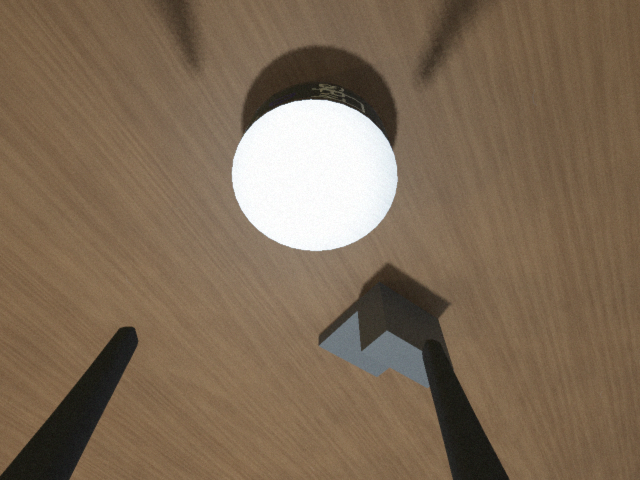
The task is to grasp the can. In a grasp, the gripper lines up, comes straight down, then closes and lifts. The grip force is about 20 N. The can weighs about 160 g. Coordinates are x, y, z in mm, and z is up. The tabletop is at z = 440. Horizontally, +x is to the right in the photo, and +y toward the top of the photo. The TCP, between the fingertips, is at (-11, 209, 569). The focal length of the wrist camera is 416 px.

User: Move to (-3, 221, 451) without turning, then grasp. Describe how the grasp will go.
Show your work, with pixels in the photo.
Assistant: Open fingertips: (223, 164) and (400, 172)
Their height above the table: 11 mm
Way in: clear.
The fingers overlap it by 24 mm from their tips.
Width at the pads: 84 mm
Once gripped, the pads press on it head-on.
Weight: about 160 g
Center of mass: (315, 169), 2 mm horizontally from the middle of where it's gripped
The pads can hold that.
Answer: It's held firmly, and lifts cleanly.

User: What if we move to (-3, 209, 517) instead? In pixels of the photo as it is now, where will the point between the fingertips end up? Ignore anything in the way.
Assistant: (308, 254)

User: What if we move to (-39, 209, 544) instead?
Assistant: (217, 292)

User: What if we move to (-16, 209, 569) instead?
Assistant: (266, 339)

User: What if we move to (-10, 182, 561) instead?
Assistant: (288, 371)
